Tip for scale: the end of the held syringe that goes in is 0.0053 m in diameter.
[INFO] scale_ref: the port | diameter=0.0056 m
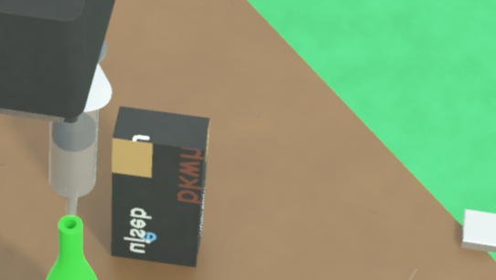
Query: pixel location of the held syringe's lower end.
(71, 212)
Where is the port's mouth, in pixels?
(70, 223)
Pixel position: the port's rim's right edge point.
(76, 223)
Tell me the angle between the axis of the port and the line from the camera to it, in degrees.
38
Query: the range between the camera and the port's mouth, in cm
69.3 cm
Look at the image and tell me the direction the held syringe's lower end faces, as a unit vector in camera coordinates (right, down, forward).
[-0.07, 0.71, 0.70]
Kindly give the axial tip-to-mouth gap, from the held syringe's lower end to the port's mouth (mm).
4.8
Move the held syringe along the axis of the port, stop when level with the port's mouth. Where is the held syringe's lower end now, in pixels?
(71, 219)
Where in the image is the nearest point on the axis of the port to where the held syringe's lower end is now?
(70, 216)
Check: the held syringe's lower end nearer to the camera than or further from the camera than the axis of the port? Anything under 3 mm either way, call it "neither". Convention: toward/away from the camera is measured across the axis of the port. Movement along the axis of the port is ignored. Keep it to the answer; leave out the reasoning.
neither
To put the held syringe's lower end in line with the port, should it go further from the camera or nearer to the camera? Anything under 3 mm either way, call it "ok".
ok
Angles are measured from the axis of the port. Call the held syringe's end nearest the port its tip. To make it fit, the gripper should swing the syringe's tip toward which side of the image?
Right
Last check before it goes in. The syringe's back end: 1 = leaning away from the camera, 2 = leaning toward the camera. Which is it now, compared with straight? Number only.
1
